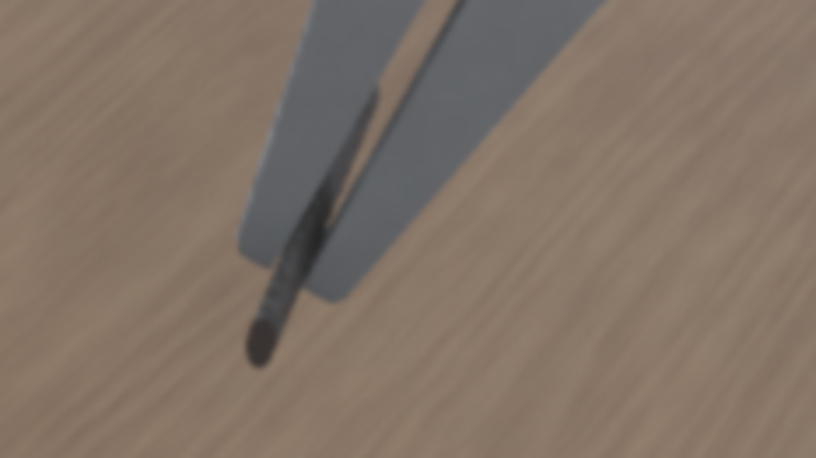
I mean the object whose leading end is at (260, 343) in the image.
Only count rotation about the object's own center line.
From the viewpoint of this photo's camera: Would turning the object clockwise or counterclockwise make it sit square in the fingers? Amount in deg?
Clockwise, 18°
